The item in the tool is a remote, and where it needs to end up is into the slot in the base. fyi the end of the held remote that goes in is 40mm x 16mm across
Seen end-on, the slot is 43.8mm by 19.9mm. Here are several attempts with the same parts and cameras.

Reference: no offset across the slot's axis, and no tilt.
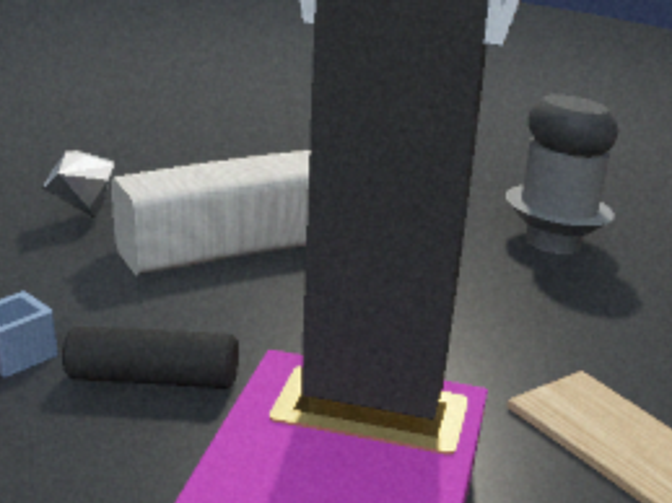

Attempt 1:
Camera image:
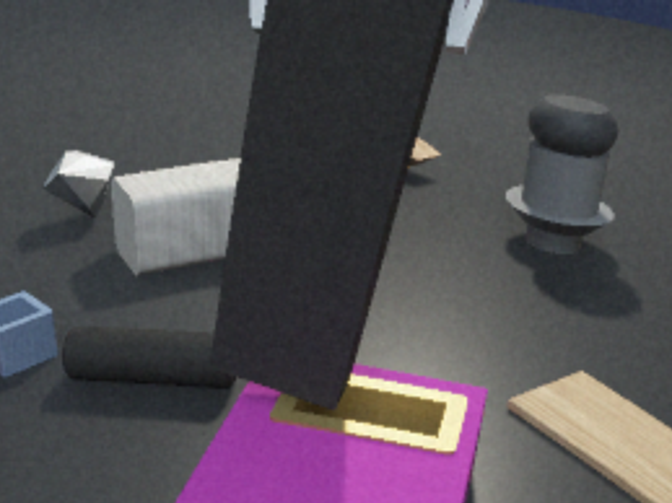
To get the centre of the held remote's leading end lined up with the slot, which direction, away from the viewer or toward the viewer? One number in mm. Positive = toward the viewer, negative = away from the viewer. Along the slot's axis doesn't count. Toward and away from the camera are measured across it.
6.4
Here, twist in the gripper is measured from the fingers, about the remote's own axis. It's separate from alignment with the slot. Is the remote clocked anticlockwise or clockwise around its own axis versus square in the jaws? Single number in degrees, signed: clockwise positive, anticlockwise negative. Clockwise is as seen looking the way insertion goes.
2.6
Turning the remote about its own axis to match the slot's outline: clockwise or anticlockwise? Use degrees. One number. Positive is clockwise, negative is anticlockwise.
-2.2
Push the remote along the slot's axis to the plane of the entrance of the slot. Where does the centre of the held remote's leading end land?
(279, 389)
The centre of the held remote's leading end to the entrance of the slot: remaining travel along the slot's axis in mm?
4.6 mm

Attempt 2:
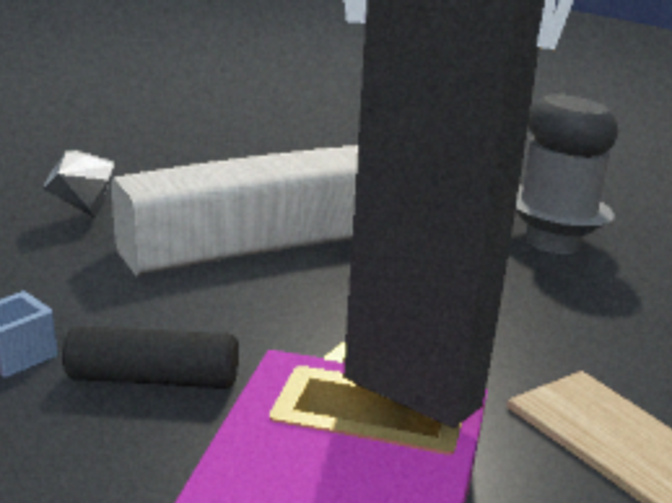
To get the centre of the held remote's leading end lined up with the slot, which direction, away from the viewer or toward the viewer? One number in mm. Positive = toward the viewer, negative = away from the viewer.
2.2
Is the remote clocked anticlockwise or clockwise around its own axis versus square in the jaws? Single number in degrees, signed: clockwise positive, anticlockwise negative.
23.1
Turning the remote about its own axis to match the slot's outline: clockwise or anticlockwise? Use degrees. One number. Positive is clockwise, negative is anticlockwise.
-23.1
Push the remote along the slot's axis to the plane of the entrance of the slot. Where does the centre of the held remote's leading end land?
(410, 406)
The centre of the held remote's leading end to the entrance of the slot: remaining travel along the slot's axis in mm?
4.1 mm

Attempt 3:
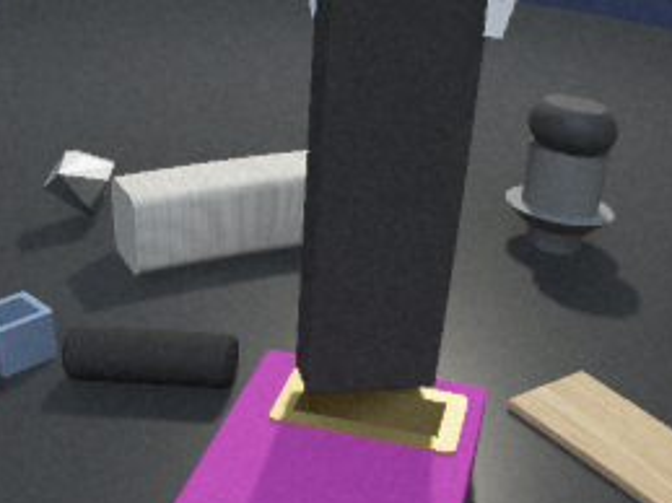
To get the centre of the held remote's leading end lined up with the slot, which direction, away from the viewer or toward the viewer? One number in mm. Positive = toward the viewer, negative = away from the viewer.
9.5
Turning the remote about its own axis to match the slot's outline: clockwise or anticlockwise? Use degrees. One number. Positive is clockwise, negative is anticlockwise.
27.4
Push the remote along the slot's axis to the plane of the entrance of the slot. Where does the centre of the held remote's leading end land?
(363, 388)
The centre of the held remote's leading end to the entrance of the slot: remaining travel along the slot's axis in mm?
3.7 mm

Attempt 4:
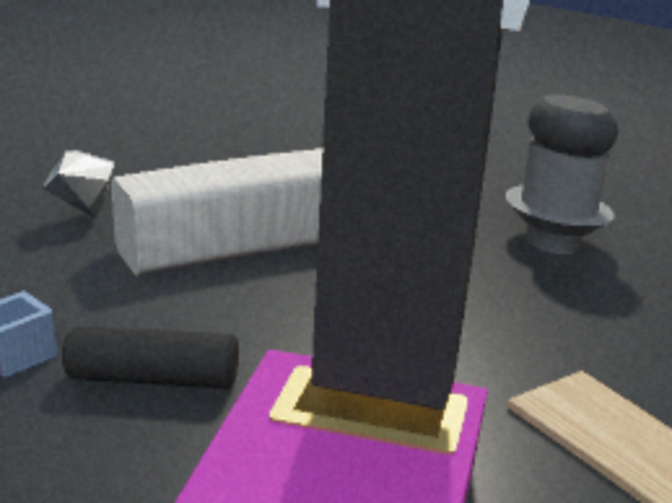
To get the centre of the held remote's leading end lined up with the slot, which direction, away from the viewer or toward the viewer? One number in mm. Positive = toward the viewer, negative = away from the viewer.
-1.0
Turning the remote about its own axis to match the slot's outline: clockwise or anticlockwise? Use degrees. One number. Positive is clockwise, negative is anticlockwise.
0.0
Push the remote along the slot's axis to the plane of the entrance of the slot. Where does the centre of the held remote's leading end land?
(380, 408)
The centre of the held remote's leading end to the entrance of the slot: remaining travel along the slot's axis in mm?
7.9 mm

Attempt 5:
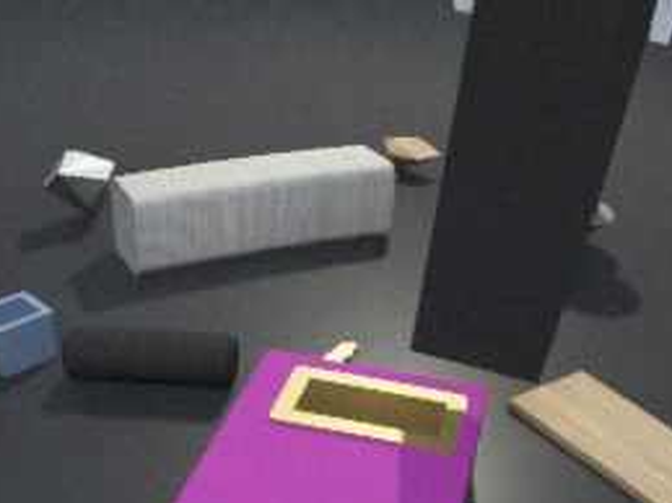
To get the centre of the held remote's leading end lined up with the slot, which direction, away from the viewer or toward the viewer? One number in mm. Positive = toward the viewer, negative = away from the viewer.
17.2
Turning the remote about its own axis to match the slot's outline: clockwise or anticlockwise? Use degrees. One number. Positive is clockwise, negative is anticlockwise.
0.0
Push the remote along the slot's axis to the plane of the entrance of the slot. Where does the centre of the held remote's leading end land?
(471, 390)
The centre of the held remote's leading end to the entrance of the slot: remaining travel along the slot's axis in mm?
13.4 mm

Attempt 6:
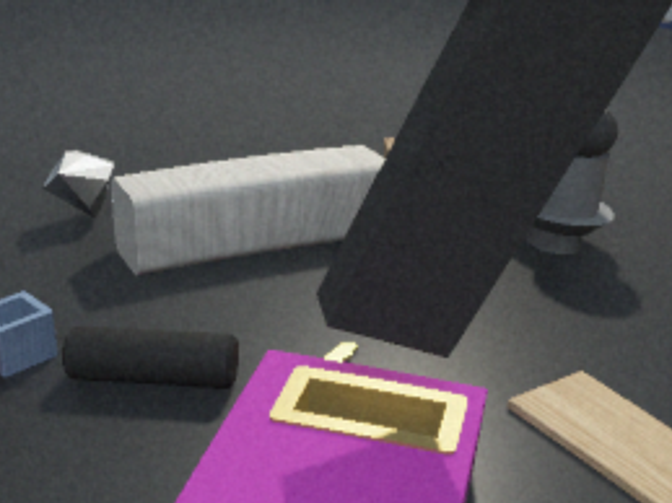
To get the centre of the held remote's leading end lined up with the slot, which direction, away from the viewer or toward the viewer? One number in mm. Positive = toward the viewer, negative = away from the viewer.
6.1
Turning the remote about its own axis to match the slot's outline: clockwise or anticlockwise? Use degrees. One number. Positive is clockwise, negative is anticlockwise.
26.4
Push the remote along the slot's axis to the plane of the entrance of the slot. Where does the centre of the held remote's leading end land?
(375, 395)
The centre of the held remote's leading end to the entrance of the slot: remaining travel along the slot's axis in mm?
23.6 mm

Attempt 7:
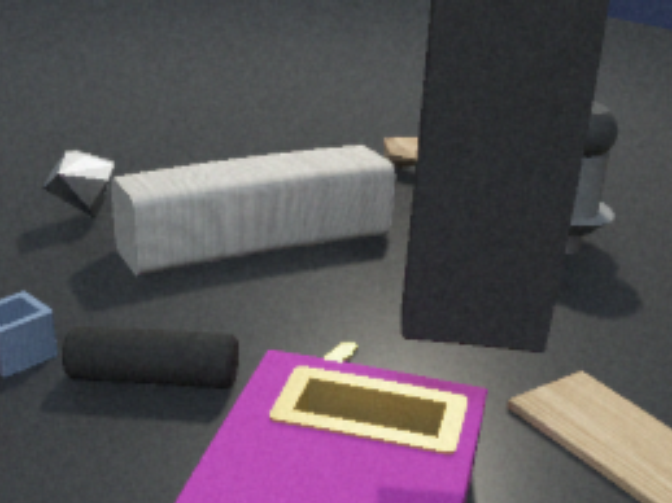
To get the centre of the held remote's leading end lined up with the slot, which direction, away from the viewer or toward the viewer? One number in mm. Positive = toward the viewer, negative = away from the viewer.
-0.7
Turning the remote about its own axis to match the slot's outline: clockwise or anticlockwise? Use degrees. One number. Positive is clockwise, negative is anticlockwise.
11.3
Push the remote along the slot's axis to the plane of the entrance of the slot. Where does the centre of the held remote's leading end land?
(457, 418)
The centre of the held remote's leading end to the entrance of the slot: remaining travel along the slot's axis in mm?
29.3 mm
